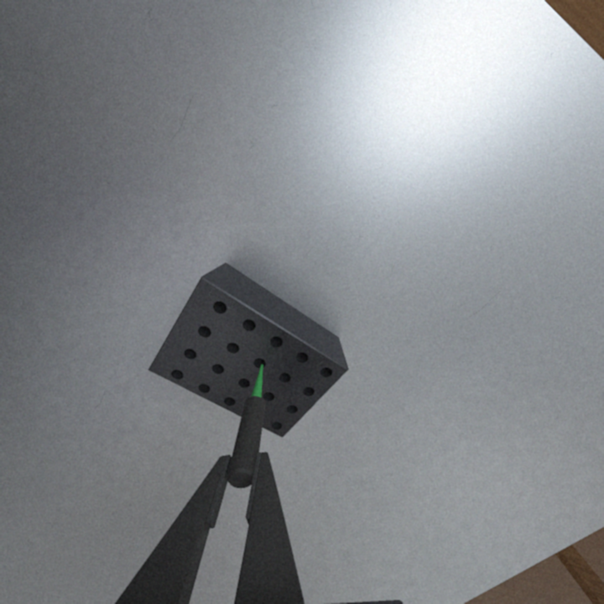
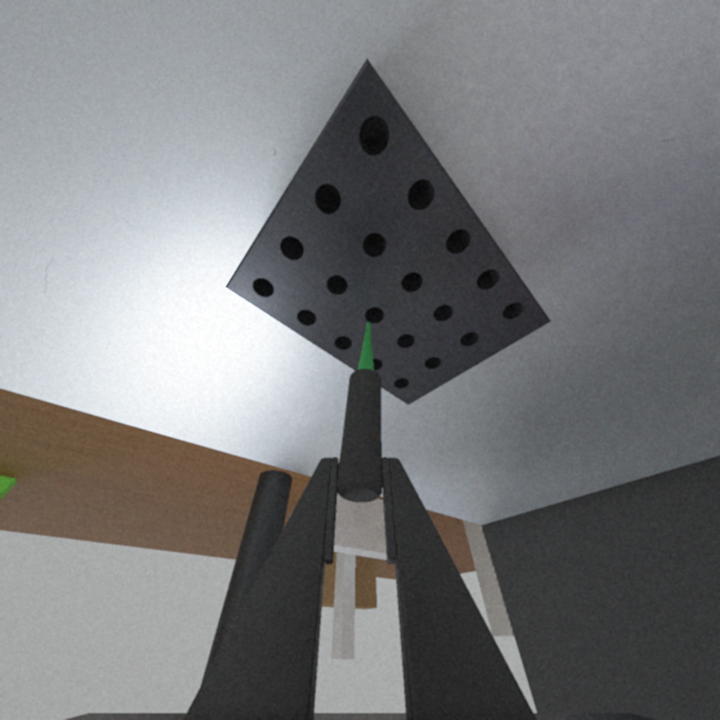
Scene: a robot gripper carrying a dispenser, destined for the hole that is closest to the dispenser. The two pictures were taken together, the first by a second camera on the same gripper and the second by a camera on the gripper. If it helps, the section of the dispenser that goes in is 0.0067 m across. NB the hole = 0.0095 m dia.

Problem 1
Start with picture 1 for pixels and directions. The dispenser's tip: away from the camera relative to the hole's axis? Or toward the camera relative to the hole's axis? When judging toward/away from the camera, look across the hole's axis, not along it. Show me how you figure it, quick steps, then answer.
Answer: Picture 1: tip at (262, 365), hole at (259, 363)
Picture 2: tip at (368, 323), hole at (374, 315)
Let g be the gap along the axis, d the offset away from picture 1's camera, and s the offset to the right in picture 1
s ≈ 2.1 mm
In picture 1 it looks 0.9 mm out along the axis: 0.61 g + 0.79 d - 0.01 s = 0.9
In picture 2 it looks 3.3 mm out along the axis: 0.55 g - 0.73 d - 0.41 s = 3.3
Solving: g = 4.5 mm, d = -2.3 mm
Answer: Toward

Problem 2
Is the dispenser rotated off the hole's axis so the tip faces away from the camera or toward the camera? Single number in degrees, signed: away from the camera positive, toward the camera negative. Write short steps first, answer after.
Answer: If it were straight, the dispenser would be seen about 38° from end-on
It's seen about 37° from end-on
Its tail end leans 38 - 37 = 1° toward the camera, so its tip points away from the camera
Answer: +1
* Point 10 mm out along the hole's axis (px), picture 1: (257, 372)
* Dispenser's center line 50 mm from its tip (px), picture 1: (251, 424)
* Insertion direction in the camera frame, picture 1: [0.00, -0.36, 0.93]
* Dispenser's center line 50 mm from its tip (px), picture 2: (363, 410)
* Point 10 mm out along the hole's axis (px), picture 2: (375, 327)
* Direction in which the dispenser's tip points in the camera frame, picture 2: [0.06, -0.68, 0.73]
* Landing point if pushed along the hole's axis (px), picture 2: (368, 317)
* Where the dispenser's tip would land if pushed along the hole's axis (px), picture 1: (263, 361)

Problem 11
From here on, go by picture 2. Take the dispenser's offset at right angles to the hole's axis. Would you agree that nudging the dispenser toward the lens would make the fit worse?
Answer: No

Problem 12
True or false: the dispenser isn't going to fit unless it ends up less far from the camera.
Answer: True
